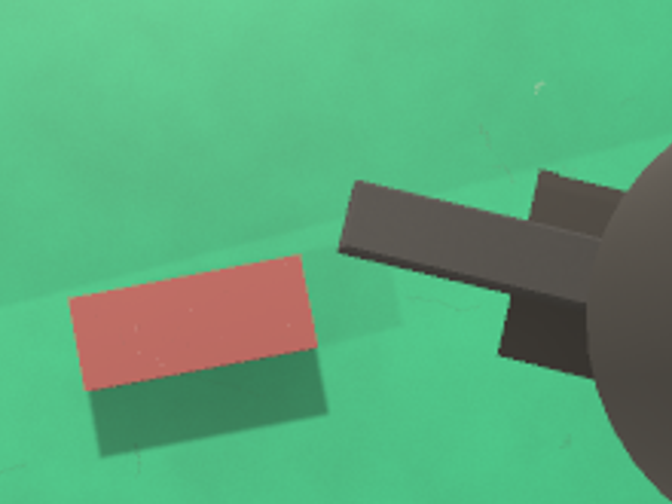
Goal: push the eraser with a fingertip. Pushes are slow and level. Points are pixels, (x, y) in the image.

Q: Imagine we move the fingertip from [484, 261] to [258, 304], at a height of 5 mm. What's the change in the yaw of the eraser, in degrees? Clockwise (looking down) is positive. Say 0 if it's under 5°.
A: 0
